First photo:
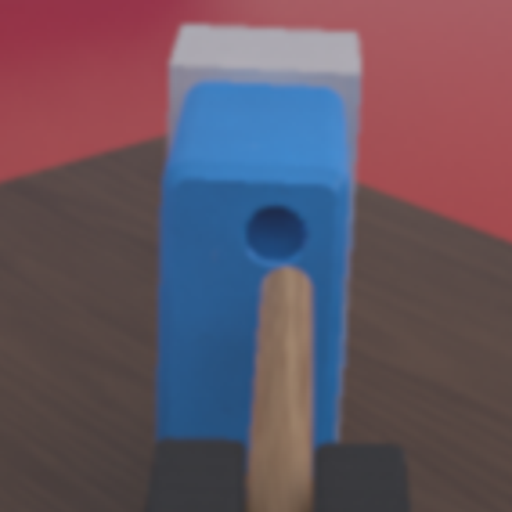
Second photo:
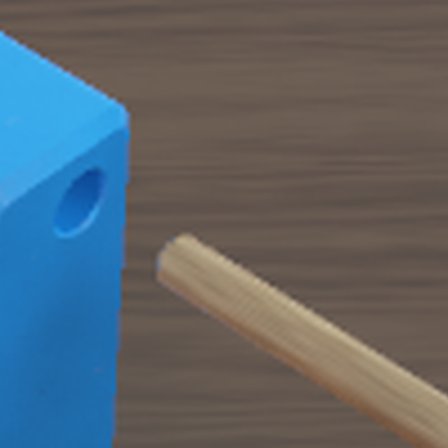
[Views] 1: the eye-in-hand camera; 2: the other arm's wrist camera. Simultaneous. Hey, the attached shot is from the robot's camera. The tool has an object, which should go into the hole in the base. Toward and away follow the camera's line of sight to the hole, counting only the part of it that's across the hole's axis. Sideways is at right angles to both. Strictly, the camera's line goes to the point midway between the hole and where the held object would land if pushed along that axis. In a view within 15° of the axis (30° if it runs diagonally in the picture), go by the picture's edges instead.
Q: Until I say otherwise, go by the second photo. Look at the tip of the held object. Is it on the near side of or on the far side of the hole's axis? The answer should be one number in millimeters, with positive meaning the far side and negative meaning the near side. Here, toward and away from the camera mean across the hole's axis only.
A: +2.5

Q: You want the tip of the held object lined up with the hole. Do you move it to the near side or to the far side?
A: near side
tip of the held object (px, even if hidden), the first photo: [286, 286]
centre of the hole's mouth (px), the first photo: [275, 236]
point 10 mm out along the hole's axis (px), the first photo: [273, 265]
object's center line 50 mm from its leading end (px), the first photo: [278, 496]
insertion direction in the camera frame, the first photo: [-0.01, -0.28, 0.96]
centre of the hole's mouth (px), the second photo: [81, 203]
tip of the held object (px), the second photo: [168, 255]
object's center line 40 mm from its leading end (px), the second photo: [432, 422]
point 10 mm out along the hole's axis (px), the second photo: [141, 241]
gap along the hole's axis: 12.9 mm
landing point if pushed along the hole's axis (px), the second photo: [91, 206]
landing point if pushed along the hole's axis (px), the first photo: [288, 247]

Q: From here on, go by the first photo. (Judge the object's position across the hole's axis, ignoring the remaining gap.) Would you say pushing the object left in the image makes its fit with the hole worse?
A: No

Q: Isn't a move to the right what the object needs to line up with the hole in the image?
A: No
